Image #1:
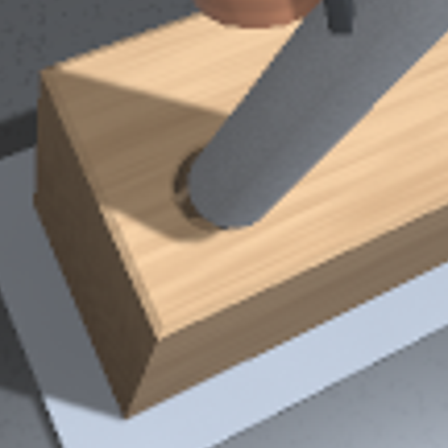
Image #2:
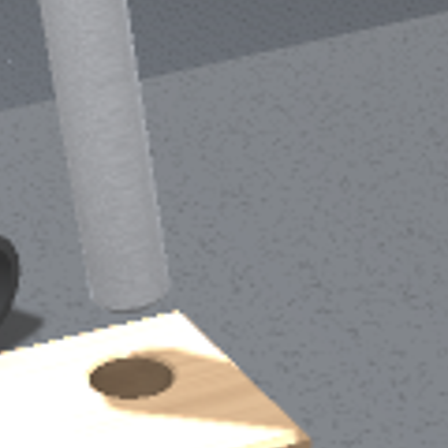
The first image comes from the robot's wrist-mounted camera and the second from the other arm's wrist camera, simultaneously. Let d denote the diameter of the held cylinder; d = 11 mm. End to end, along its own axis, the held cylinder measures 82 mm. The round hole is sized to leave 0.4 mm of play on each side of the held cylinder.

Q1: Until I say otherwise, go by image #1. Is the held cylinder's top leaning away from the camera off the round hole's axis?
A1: yes

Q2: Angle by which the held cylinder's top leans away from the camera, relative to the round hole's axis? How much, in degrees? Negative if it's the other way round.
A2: 3

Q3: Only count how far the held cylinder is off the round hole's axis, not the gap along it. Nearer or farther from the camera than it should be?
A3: nearer

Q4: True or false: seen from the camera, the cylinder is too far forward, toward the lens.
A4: True

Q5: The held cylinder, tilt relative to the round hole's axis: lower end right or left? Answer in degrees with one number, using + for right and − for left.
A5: -7

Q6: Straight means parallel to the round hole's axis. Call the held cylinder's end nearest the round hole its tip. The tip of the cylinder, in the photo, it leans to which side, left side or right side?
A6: left
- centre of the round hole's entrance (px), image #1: [220, 184]
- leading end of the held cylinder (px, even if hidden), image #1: [229, 189]
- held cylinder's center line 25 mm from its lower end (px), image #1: [289, 120]
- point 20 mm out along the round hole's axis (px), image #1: [242, 132]
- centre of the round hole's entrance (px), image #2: [131, 374]
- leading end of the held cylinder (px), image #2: [131, 300]
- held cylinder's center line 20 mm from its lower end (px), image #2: [110, 170]
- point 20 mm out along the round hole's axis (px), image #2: [130, 246]
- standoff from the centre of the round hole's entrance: 9.7 mm
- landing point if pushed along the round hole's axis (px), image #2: [132, 361]
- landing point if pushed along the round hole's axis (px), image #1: [219, 212]

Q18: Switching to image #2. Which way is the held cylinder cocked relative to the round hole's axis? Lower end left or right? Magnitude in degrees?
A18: 8° right

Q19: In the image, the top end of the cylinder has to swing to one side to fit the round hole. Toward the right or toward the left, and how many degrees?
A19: Toward the right, 8°
